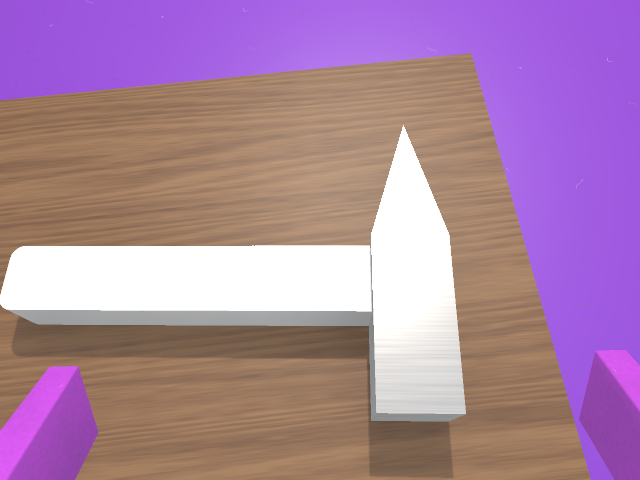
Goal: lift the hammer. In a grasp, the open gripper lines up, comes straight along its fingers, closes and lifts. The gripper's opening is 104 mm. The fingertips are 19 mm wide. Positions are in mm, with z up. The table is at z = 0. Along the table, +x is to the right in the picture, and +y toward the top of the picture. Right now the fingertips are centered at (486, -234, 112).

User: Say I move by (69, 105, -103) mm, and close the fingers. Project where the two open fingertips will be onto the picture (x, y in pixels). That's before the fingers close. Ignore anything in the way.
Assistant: (370, 193) and (595, 185)

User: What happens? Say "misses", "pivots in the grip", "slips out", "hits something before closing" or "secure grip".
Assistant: hits something before closing

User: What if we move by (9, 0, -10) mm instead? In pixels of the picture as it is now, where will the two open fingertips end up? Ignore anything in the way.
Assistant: (145, 406) and (604, 393)

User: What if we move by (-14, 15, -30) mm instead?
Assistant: (94, 358) and (474, 347)

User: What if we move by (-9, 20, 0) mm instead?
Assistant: (64, 311) and (526, 296)

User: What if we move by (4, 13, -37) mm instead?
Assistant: (166, 370) and (534, 359)

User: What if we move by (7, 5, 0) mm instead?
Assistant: (127, 375) and (617, 361)

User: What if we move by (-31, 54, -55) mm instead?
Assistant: (97, 260) and (396, 250)
